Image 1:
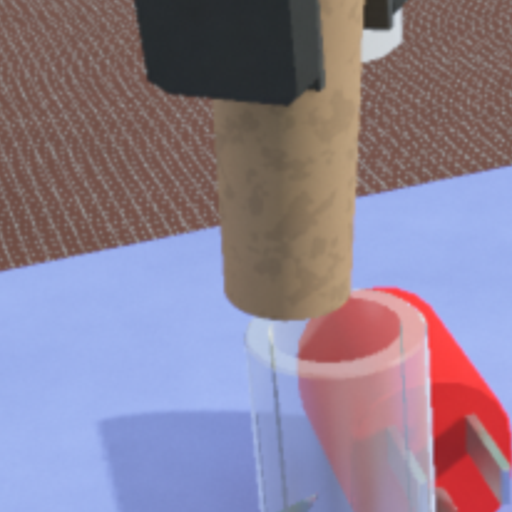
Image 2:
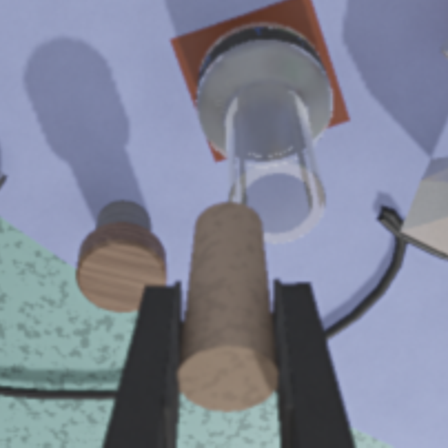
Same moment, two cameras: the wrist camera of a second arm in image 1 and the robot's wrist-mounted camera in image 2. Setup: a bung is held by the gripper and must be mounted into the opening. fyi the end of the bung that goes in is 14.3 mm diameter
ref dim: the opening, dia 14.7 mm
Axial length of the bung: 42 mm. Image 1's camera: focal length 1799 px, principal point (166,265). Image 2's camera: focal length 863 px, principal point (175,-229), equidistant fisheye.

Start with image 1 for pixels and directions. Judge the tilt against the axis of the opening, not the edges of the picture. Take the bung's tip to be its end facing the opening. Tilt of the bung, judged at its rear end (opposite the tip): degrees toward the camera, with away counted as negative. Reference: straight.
2°
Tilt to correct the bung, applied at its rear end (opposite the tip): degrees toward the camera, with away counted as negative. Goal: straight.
-2°
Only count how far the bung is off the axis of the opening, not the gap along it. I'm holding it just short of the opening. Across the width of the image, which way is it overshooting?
To the left.
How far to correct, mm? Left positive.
-5 mm
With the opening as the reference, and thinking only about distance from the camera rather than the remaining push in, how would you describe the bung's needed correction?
Further from the camera
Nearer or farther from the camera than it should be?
nearer
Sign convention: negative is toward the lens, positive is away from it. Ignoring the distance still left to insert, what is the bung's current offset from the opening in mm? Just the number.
-9
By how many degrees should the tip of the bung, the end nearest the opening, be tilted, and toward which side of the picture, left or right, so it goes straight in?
4° to the right
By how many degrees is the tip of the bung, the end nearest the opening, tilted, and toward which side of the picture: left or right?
4° to the left
